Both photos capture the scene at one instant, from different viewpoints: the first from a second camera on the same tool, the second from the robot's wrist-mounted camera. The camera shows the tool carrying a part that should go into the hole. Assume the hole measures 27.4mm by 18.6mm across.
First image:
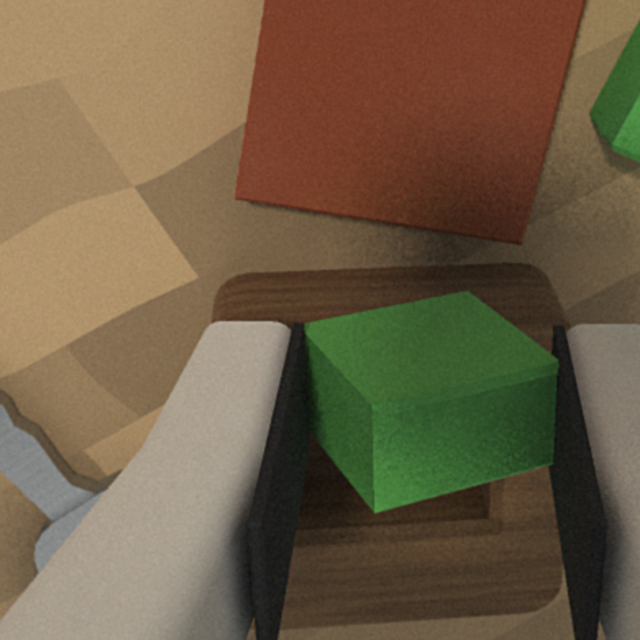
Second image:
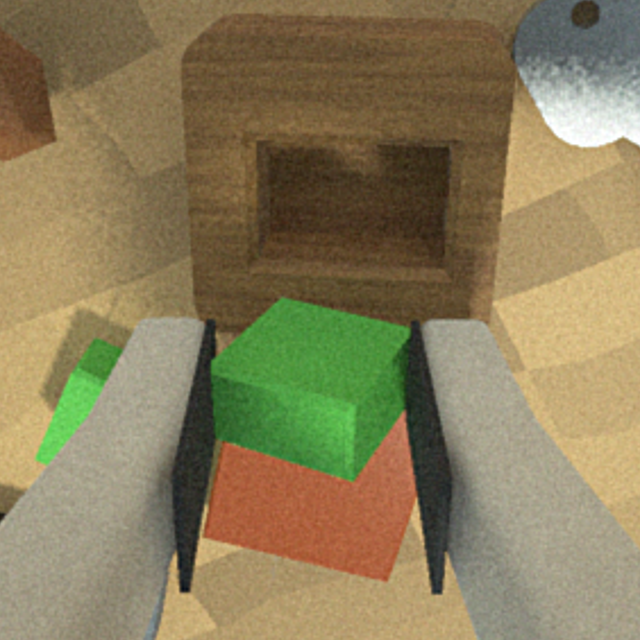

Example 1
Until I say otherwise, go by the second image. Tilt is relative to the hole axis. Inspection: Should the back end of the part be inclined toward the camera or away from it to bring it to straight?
The back end should be inclined 5° toward the camera.
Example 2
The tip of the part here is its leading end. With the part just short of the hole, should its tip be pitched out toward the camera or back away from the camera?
Back away from the camera
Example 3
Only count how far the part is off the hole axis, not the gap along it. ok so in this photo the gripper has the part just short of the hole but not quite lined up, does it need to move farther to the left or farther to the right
farther to the left
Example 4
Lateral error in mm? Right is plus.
3.2 mm
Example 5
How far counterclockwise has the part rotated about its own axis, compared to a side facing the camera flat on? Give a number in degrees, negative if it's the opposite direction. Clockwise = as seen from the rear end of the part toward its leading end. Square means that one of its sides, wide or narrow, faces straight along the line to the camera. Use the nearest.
34
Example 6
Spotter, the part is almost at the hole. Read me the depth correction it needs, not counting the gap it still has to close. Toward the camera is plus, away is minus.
+19.4 mm
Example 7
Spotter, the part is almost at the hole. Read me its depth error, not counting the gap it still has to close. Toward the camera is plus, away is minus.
-19.4 mm
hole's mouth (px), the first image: (385, 471)
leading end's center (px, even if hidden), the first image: (383, 352)
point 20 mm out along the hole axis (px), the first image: (398, 572)
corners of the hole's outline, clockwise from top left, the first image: (272, 414), (495, 403), (491, 525), (279, 538)
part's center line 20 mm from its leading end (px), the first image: (463, 430)
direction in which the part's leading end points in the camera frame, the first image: [-0.44, -0.36, 0.82]
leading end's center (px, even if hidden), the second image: (348, 346)
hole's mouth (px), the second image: (350, 209)
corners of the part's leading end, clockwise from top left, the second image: (289, 301), (411, 330), (408, 391), (290, 360)
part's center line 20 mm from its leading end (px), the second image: (284, 417)
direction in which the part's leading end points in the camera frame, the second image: [0.45, -0.43, 0.79]
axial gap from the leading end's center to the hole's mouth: 4.9 mm
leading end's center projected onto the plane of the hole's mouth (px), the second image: (350, 330)
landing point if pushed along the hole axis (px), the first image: (380, 333)
